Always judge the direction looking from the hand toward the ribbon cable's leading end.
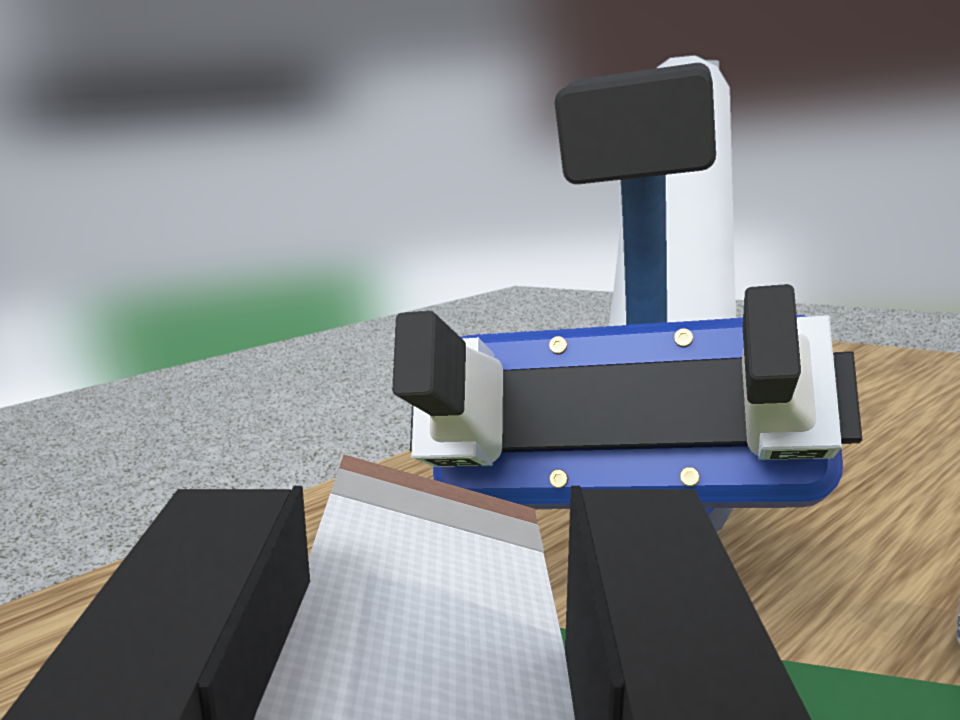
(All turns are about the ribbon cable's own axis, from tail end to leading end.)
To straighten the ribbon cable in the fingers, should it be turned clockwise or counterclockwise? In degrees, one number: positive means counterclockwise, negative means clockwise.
+18
